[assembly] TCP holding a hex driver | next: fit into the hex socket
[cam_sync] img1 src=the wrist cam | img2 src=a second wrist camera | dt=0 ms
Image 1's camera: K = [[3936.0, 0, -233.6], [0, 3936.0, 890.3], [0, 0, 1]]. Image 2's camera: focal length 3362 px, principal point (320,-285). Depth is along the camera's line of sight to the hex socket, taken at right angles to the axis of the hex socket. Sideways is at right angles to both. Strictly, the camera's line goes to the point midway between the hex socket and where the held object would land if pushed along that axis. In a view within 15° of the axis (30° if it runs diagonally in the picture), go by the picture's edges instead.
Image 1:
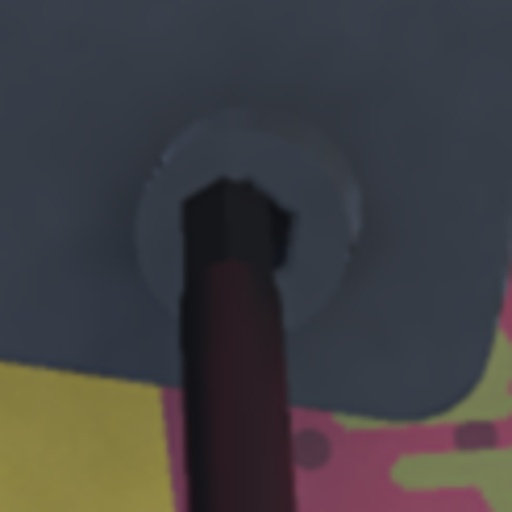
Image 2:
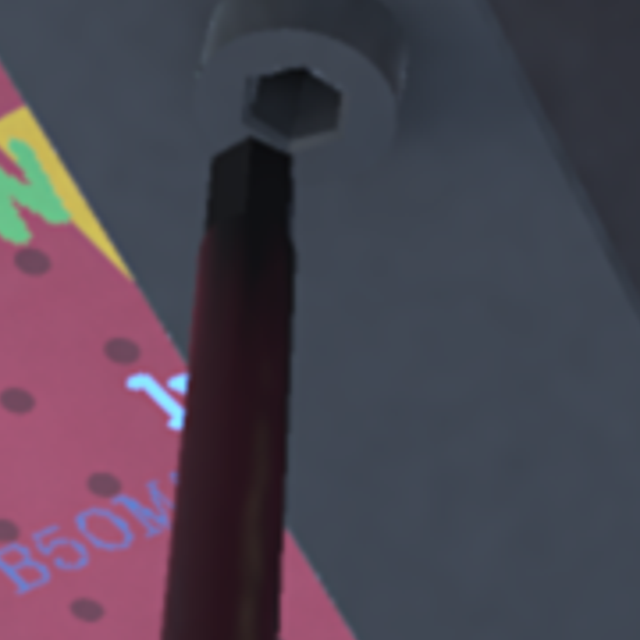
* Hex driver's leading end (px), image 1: (225,216)
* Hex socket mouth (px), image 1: (241,236)
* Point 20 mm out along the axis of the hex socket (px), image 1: (192,342)
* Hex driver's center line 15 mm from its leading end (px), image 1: (232,353)
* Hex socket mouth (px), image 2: (295,108)
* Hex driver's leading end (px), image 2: (253,174)
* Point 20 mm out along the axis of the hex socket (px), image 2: (246,344)
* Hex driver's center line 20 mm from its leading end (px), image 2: (240,348)
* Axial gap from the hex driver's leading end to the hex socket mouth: 4.5 mm
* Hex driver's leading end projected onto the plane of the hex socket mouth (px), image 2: (264,125)
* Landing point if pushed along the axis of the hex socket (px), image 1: (235,195)

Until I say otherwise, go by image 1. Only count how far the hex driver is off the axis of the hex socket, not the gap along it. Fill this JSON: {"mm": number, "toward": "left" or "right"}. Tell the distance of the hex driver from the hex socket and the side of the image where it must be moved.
{"mm": 1.3, "toward": "right"}

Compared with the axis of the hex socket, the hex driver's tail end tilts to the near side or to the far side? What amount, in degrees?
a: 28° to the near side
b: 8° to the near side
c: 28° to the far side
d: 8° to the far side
d

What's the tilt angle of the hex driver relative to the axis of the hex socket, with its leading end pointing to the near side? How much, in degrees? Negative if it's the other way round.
8

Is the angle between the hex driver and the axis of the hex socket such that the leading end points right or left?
Left

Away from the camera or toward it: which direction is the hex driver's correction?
Away from the camera.

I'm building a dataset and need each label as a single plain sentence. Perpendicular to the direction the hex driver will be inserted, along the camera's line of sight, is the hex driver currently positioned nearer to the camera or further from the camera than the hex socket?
It is positioned nearer to the camera.

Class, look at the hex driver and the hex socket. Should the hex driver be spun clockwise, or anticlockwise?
clockwise

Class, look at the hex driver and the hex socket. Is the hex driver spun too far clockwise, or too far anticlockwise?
anticlockwise
